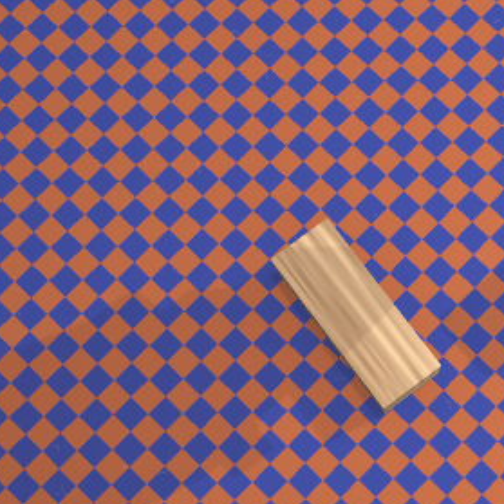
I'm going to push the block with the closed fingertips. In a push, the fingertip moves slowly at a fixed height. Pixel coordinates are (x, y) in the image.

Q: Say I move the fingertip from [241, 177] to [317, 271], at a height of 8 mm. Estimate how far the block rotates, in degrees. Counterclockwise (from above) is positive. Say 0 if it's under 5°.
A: 0
